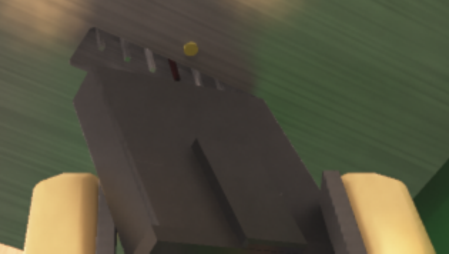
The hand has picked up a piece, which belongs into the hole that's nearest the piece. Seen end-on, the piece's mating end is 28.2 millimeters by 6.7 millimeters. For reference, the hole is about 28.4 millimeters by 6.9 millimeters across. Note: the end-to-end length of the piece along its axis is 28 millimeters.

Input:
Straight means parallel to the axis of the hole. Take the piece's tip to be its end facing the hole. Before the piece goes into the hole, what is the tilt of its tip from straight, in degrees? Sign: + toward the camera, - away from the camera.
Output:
+6°

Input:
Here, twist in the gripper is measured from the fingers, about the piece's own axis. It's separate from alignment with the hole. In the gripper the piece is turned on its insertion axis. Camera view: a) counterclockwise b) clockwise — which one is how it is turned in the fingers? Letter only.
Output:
b

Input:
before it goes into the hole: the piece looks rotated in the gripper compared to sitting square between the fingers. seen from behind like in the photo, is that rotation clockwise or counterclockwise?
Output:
clockwise

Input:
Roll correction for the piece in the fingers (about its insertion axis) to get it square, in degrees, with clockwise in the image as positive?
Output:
-27°

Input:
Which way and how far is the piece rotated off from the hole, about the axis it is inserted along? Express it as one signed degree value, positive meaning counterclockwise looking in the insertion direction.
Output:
+5°

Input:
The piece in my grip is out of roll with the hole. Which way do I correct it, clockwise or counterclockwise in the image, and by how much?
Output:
Clockwise, by 5°.

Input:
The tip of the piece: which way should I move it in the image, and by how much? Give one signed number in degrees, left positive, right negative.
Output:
-8°

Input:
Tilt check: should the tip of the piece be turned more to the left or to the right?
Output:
right
